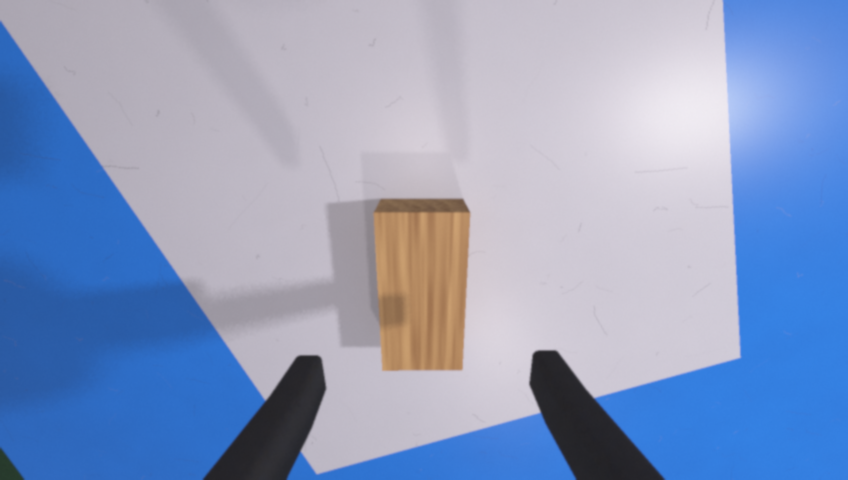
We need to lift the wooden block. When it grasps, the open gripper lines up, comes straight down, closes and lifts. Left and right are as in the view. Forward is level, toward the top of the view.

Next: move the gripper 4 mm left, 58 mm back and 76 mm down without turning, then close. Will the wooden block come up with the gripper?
No.
